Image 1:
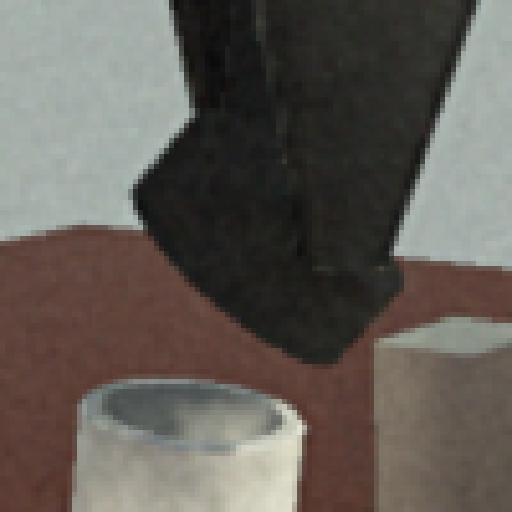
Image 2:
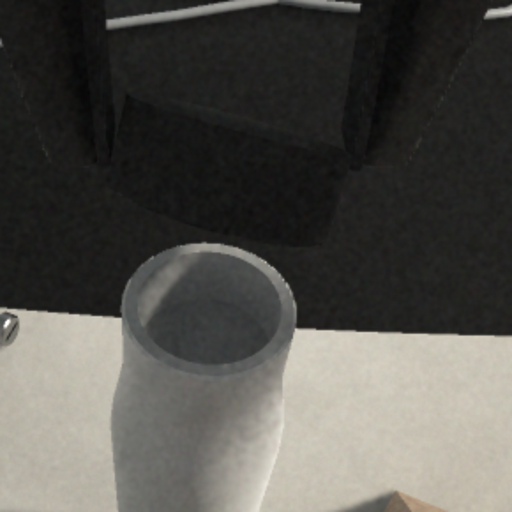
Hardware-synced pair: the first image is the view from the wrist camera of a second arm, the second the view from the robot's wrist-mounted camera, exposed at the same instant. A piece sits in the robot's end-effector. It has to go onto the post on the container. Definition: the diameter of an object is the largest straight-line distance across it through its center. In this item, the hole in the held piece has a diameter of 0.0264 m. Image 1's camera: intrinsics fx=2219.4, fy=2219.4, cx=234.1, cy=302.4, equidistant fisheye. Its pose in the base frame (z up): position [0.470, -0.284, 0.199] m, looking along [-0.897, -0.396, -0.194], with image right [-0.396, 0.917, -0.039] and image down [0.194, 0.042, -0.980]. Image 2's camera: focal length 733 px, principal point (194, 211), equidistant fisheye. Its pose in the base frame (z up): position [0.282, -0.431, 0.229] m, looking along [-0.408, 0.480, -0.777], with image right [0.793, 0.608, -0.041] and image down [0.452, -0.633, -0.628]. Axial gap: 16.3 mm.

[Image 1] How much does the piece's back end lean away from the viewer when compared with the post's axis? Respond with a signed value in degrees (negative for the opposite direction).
-5
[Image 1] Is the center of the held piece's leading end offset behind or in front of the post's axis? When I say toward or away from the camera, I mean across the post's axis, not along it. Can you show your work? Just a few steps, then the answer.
Image 1: leading end at (234, 274), post at (192, 411)
Image 2: leading end at (217, 207), post at (209, 304)
Let g be the gap along the axis, d the offset away from image 1's camera, and s the offset to the right in image 1
s ≈ 3.1 mm
In image 1 it looks 15.8 mm out along the axis: 0.95 g + 0.3 d = 15.8
In image 2 it looks -0.4 mm across the axis (right is positive): -0.99 d + 0.16 s = -0.4
Solving: g = 16.3 mm, d = 0.9 mm
Final answer: Behind
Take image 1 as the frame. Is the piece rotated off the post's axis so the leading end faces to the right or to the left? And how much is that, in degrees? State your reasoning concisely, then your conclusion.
Leading end at (234, 274)
10 mm back along its center line: (292, 208)
If it were straight, that would be at (244, 187)
The difference has a component of 49.8 px to the right
At about 8.99 px/mm, that's 49.8 / 8.99 = 5.5 mm
Its back end leans asin(5.5 / 10) = 33° that way, so its leading end points to the left
Final answer: Left, 33 degrees
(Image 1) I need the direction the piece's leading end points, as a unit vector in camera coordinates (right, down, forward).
[-0.63, 0.72, 0.28]
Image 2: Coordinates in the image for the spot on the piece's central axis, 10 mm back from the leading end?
(237, 134)
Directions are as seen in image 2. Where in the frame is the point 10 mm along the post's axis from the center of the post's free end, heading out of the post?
(214, 258)
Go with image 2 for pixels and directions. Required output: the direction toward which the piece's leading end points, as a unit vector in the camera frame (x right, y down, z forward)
[-0.26, 0.95, 0.20]
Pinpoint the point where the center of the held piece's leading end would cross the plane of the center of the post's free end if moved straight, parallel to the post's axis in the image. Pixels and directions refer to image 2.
(208, 287)
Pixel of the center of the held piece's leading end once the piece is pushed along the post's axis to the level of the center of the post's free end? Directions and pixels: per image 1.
(220, 411)
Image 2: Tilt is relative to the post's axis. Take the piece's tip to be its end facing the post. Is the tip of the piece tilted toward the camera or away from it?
toward
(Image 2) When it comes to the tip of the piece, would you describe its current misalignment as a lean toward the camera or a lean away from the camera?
Toward
